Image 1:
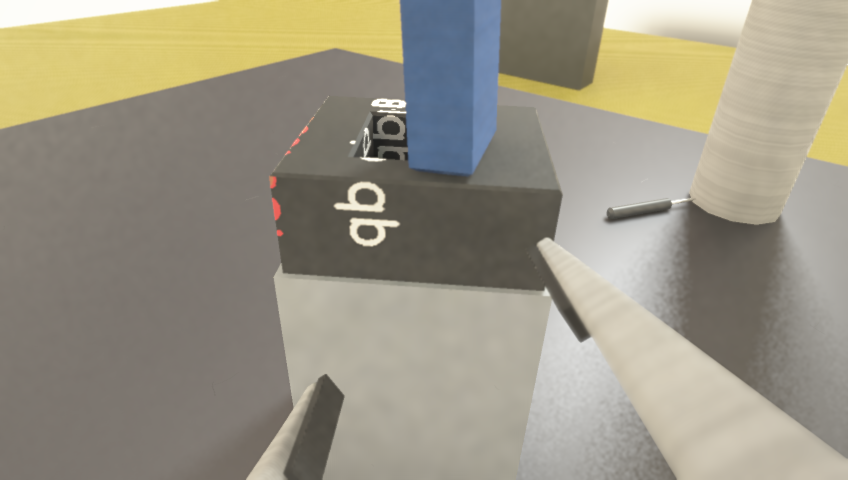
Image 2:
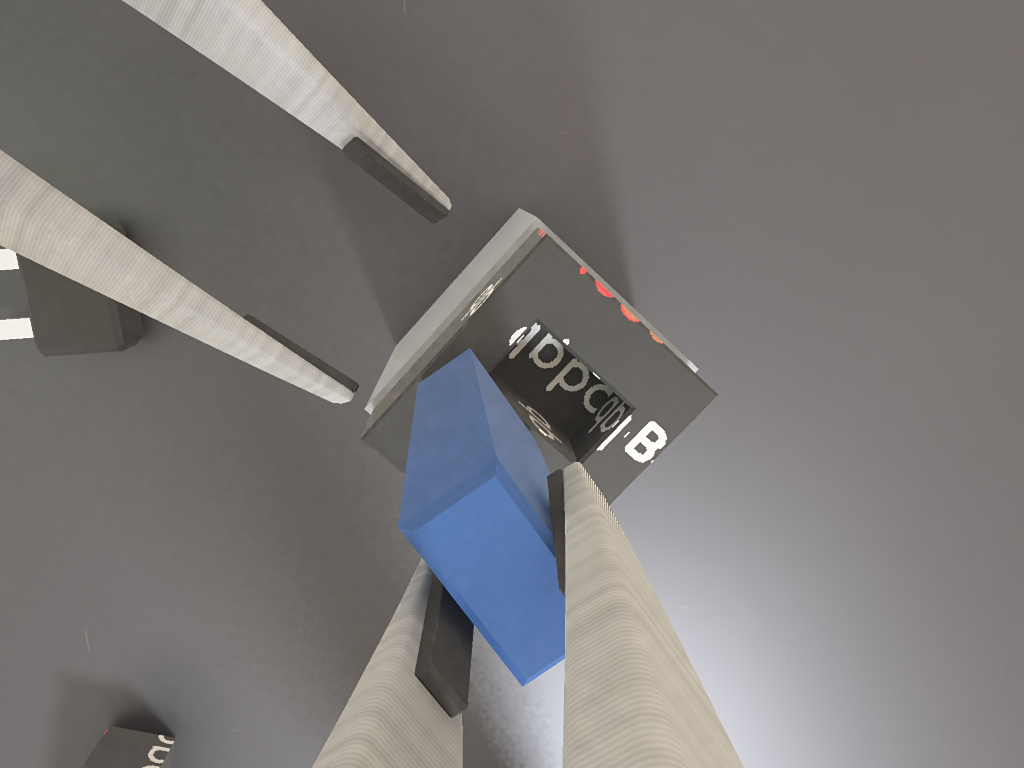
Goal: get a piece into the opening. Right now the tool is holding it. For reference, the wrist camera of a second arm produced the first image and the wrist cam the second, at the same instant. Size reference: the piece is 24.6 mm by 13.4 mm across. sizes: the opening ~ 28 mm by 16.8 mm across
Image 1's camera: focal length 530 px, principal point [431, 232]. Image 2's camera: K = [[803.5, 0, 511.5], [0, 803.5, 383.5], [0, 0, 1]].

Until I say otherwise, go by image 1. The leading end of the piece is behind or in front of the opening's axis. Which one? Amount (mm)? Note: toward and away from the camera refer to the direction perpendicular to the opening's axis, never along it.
11 mm in front
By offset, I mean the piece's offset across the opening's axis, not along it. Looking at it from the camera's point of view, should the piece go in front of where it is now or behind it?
behind
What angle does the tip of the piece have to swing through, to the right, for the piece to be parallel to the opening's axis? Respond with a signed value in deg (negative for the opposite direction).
-4
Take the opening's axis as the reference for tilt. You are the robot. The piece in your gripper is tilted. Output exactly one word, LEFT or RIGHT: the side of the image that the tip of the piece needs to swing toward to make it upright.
LEFT
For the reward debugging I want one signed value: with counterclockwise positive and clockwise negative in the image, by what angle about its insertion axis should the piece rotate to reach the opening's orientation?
13°
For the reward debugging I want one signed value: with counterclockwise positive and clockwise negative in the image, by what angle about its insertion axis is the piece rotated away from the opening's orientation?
-13°
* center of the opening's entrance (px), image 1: [397, 134]
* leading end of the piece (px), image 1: [455, 152]
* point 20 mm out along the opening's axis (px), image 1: [398, 48]
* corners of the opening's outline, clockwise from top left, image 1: [372, 112], [436, 116], [428, 160], [352, 155]
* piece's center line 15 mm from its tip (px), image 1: [455, 85]
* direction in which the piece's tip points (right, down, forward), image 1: [0.03, 0.85, 0.53]
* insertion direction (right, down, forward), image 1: [-0.04, 0.85, 0.53]
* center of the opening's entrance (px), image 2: [557, 394]
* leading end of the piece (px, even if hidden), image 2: [477, 411]
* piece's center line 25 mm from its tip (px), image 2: [483, 441]
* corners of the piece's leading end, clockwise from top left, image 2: [425, 384], [468, 354], [527, 437], [485, 466]
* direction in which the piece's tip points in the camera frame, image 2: [-0.09, -0.19, 0.98]
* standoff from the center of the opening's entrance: 1 mm
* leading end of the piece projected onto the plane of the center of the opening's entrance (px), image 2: [477, 410]
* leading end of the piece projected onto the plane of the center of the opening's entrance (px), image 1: [455, 155]
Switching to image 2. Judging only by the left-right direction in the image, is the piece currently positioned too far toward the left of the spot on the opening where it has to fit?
Yes
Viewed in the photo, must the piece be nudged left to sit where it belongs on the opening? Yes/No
No
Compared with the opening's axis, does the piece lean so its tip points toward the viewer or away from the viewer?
away
